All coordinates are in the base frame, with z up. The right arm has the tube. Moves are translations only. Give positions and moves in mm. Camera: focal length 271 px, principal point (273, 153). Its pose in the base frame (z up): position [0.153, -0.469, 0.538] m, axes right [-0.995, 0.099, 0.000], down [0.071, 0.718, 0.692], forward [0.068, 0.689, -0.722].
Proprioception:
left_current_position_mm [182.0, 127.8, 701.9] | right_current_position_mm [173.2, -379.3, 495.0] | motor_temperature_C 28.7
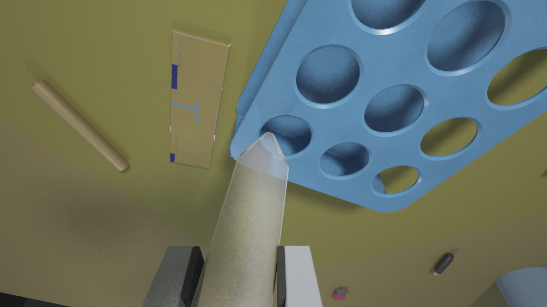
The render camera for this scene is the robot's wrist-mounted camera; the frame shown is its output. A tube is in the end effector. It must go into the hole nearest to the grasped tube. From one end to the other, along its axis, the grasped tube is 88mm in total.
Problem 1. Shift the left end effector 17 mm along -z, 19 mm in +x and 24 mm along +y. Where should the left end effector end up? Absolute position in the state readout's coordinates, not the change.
[201.0, 151.8, 684.9]
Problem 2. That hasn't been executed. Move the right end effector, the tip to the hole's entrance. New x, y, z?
[164.9, -376.3, 494.5]
